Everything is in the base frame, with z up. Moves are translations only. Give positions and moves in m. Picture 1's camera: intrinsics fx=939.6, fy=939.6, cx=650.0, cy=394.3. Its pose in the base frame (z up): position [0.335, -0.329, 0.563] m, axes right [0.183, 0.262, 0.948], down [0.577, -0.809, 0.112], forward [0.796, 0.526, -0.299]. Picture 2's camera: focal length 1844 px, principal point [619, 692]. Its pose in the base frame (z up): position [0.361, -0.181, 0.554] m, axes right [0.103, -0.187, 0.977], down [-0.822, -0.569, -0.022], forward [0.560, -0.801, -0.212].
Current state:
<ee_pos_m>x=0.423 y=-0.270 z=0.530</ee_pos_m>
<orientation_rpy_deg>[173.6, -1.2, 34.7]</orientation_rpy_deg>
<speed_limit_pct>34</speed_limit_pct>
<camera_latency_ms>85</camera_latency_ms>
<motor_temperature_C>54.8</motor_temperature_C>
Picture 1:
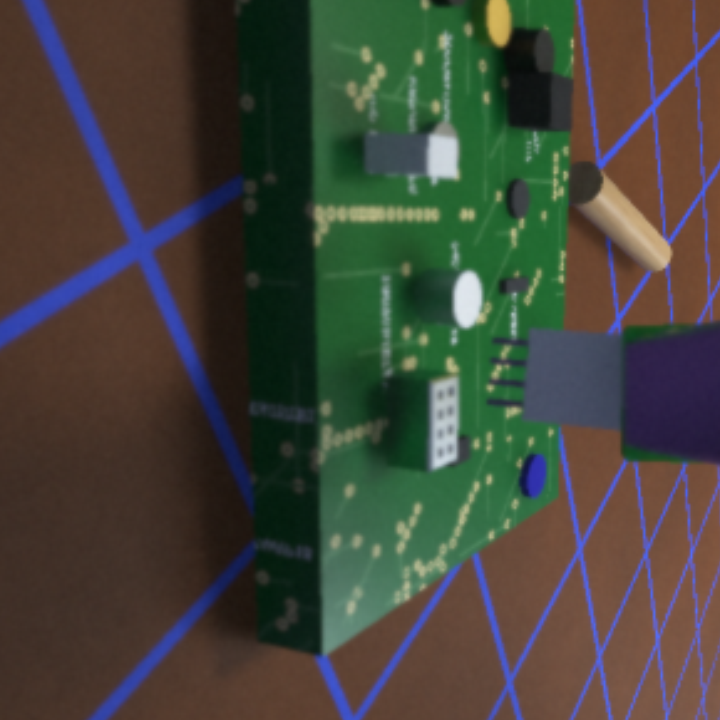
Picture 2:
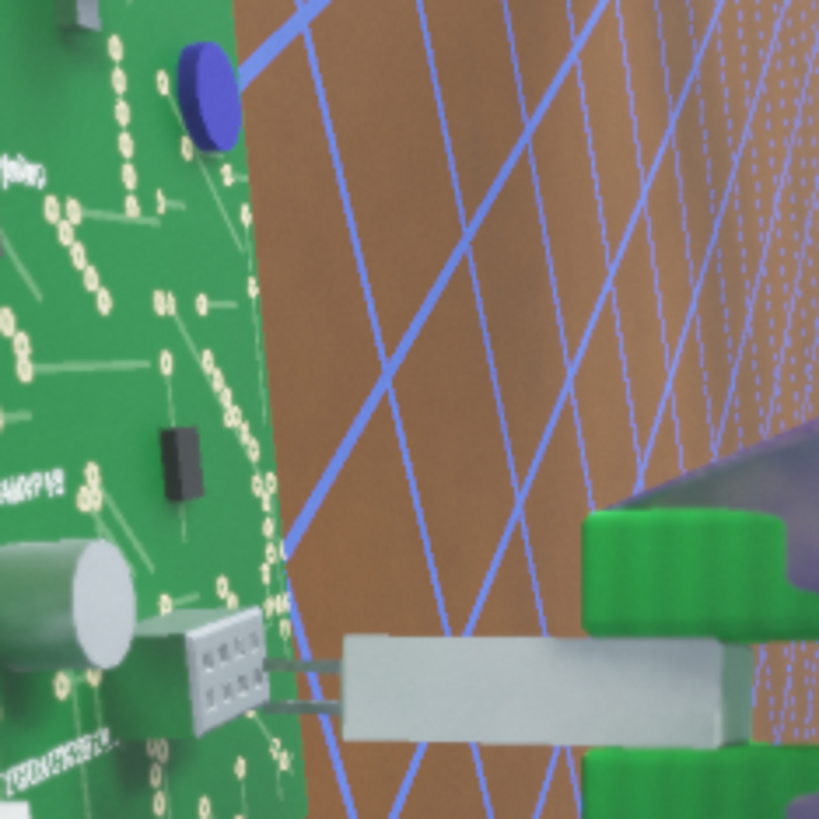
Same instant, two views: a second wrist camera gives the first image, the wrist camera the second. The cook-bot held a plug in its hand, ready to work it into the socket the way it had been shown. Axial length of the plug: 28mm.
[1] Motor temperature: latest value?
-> 54.8 C
